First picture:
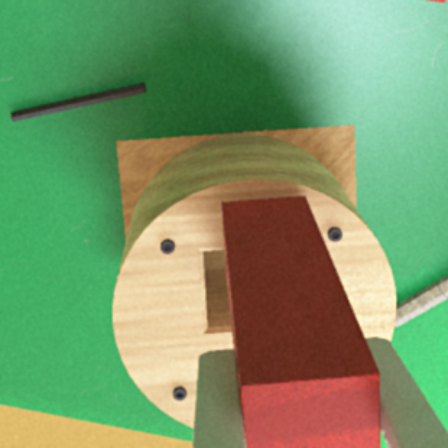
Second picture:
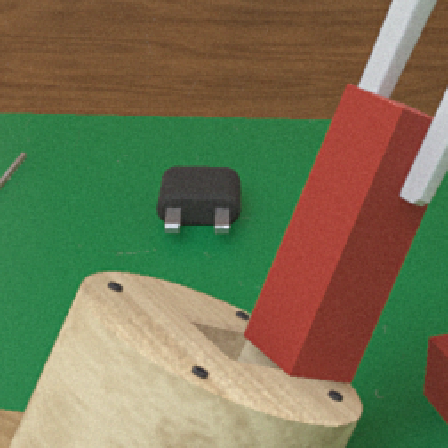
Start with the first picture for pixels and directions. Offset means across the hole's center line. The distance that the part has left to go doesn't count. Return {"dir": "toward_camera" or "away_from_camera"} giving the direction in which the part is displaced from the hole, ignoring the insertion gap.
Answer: {"dir": "toward_camera"}

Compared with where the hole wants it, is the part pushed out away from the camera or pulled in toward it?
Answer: Pulled in

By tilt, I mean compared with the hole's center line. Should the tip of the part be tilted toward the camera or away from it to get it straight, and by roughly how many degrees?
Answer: Away from the camera, 3°

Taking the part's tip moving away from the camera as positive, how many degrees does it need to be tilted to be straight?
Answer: 3°

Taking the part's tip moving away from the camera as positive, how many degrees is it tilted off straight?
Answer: -3°

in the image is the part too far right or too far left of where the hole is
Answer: too far right

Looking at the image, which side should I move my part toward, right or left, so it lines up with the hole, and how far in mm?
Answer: Left, 8 mm
